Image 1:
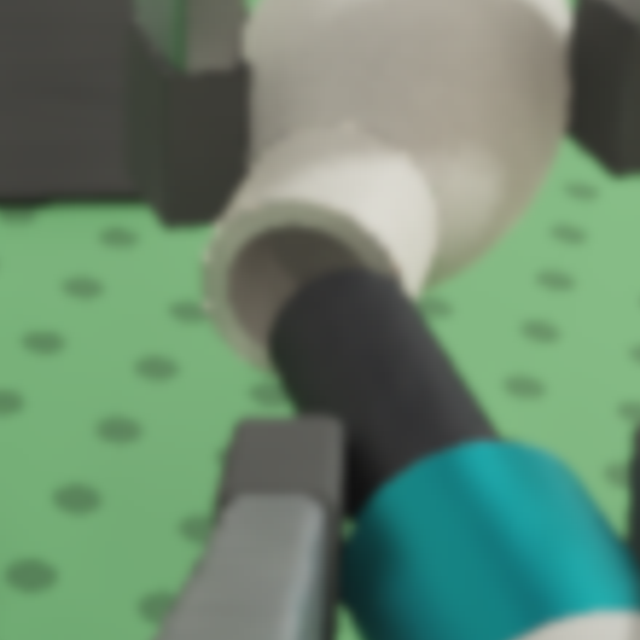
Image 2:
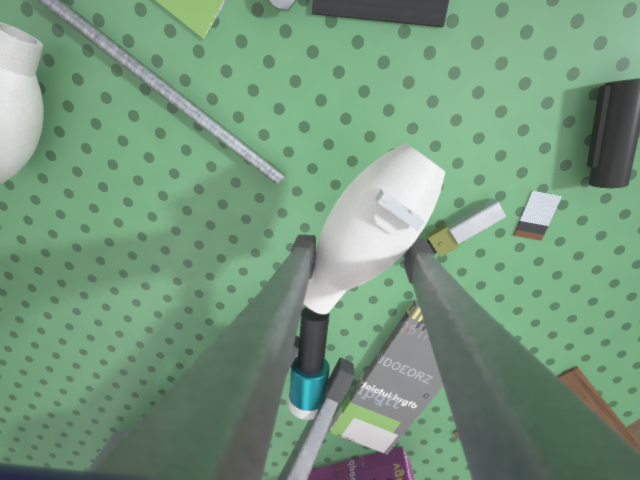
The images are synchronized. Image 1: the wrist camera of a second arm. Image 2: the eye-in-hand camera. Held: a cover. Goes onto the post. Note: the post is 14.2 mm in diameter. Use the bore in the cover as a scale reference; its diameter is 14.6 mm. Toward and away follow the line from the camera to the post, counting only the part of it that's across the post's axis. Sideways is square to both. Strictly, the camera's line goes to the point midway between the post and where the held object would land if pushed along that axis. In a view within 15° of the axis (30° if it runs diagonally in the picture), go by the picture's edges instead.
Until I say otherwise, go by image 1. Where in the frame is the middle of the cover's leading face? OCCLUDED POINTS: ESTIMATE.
[301, 295]
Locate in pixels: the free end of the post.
[343, 337]
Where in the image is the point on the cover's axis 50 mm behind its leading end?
[404, 86]
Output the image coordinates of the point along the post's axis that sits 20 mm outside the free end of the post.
[284, 234]
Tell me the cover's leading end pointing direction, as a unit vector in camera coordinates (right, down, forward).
[-0.24, 0.54, -0.81]
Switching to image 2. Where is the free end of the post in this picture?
[315, 313]
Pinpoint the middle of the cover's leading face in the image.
[313, 299]
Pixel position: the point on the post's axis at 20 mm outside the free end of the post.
[318, 277]
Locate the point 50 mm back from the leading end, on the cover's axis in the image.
[375, 220]
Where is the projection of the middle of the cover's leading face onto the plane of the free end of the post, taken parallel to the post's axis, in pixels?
[312, 312]
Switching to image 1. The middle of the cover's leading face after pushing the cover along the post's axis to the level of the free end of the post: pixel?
[325, 338]
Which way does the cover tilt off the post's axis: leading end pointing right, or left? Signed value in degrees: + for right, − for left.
-25.6
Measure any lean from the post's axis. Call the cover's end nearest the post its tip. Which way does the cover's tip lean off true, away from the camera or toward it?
Toward
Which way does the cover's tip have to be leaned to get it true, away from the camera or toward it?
Away
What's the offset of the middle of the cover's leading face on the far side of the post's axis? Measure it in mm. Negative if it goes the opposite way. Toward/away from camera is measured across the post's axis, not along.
-0.8
